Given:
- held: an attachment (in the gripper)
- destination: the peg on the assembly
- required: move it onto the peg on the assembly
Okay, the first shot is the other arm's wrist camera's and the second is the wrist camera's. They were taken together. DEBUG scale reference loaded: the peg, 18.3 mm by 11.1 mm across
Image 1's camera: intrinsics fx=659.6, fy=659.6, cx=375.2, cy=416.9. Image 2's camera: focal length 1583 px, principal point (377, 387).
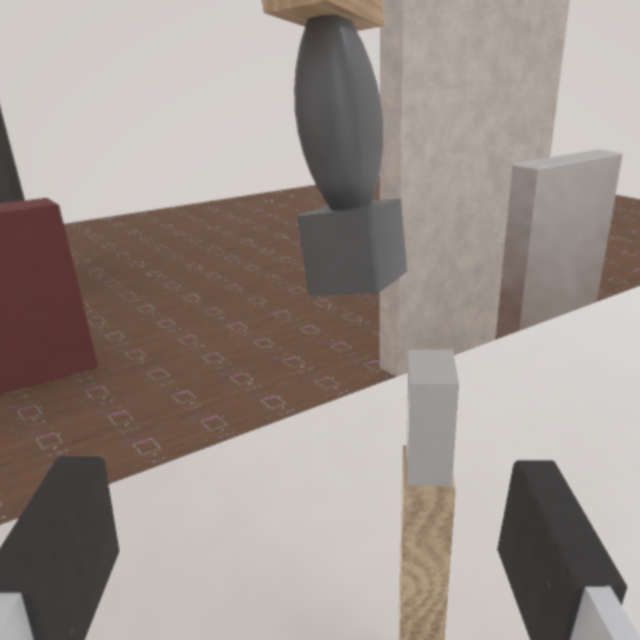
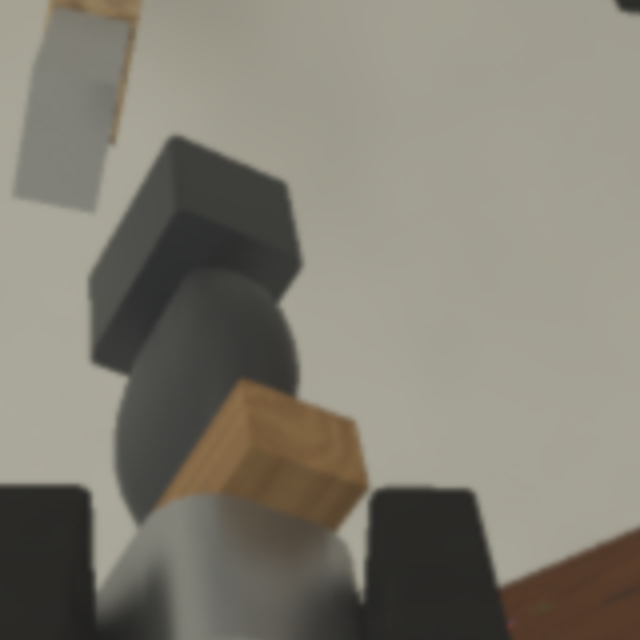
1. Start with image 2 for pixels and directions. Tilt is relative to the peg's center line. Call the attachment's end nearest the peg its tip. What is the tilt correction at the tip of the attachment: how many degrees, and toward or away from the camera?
9° away from the camera
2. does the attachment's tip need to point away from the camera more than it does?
yes
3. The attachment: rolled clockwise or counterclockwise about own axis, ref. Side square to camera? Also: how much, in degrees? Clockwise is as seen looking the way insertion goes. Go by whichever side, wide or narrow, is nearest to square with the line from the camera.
32° clockwise
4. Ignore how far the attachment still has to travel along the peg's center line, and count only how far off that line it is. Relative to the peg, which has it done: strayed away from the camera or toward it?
away
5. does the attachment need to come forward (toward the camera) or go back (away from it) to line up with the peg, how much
forward, 0.9 mm
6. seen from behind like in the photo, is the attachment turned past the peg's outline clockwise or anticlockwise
clockwise
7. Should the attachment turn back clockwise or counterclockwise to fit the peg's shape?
counterclockwise
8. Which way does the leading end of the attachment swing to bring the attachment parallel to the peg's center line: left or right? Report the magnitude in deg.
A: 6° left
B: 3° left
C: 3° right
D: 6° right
D
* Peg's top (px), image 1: (432, 365)
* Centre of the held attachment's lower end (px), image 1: (360, 283)
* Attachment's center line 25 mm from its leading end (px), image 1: (346, 164)
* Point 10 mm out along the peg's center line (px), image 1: (434, 326)
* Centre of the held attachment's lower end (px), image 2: (187, 232)
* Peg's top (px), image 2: (64, 142)
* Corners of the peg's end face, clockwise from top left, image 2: (32, 66), (119, 85), (95, 214), (11, 197)
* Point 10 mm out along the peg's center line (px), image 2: (57, 170)
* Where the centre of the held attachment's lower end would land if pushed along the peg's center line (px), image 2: (191, 172)
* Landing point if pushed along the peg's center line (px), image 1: (361, 364)
